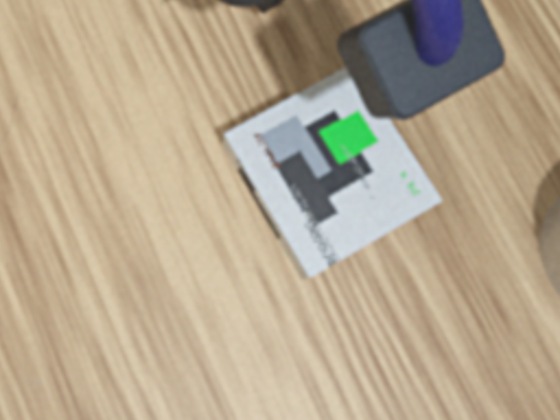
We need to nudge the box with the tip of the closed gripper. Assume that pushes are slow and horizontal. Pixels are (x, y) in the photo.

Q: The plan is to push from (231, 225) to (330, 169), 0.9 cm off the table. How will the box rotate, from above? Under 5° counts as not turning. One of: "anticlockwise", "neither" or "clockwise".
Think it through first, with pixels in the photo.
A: In the photo, it goes mostly right.
The center of mass is at (327, 172).
The push's line passes through the center of mass.
Pushing right, through the center of mass, slides it with almost no turn.
Answer: neither
